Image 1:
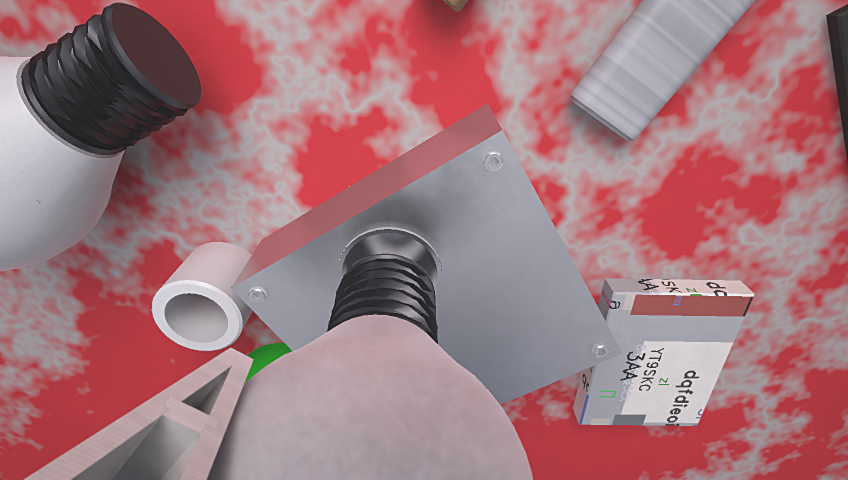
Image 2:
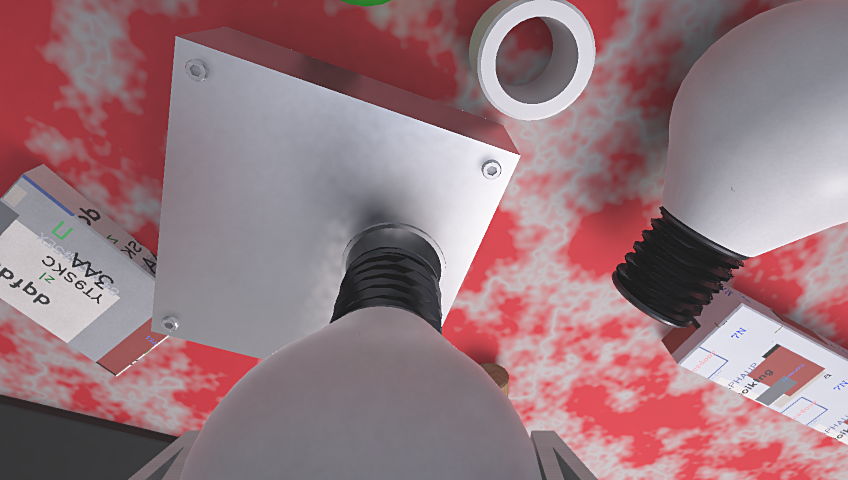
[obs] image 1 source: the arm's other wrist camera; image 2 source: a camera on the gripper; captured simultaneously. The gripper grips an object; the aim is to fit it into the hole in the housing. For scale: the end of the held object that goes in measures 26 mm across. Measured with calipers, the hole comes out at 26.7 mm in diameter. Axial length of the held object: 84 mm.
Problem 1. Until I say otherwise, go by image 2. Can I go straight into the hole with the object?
Yes. It's lined up and straight, so push it straight in.
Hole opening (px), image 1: [389, 275]
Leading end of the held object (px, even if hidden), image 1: [387, 293]
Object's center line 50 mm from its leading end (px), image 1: [367, 464]
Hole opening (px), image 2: [393, 270]
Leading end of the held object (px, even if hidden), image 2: [391, 287]
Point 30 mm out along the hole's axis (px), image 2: [384, 343]
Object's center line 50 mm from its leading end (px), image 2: [371, 456]
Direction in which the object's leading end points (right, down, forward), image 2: [0.00, -0.47, 0.88]
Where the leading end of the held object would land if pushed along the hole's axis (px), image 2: [393, 270]
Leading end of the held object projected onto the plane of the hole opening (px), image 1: [389, 275]
